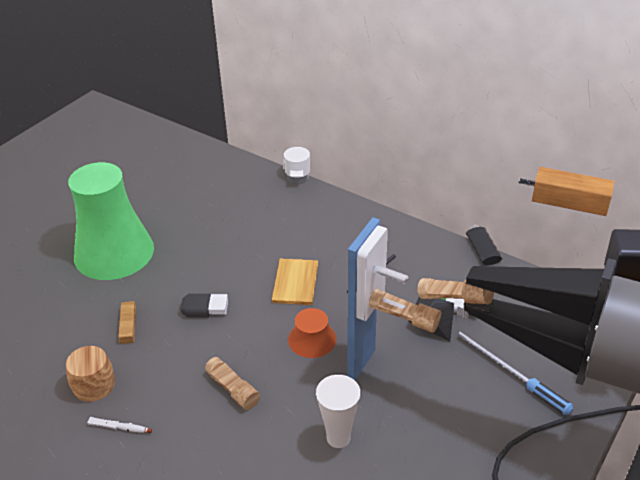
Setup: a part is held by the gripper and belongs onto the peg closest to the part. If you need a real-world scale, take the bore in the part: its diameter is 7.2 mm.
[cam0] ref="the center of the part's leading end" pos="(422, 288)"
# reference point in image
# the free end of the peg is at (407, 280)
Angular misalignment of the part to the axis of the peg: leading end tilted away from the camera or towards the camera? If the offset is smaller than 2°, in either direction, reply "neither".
away
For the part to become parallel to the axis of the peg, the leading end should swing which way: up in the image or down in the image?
up
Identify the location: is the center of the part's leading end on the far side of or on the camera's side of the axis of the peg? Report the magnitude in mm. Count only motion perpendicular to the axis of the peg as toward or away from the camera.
Hard to tell from this view: probably between 2.0 mm to the camera's side and 12.0 mm to the far side. I'd look again from closer, or from another side.
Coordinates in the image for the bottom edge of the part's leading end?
(421, 298)
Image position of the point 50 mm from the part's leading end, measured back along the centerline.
(477, 291)
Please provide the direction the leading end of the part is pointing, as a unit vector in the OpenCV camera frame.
[-0.79, 0.00, 0.61]
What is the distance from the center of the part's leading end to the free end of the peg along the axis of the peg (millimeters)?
11.9 mm
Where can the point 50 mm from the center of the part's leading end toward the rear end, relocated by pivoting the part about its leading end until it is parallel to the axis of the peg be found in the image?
(479, 309)
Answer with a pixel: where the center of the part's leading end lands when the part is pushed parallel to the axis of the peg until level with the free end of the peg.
(409, 283)
